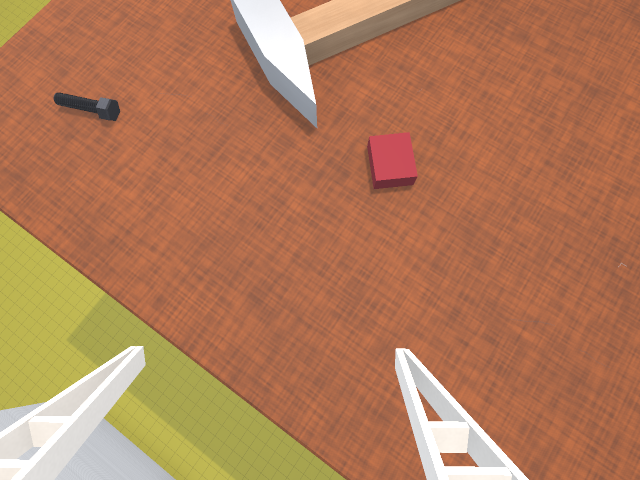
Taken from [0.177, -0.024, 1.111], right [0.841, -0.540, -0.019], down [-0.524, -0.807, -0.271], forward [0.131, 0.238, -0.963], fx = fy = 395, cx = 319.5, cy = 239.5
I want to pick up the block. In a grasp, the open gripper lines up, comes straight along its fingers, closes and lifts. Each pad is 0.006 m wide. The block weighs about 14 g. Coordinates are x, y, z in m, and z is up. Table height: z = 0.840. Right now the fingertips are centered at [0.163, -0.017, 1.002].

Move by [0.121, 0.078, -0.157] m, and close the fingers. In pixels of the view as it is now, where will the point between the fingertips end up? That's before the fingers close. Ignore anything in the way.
[387, 168]

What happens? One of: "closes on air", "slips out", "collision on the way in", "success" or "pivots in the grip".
success

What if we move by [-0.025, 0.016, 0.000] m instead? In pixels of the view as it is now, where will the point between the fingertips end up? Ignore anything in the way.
[158, 357]
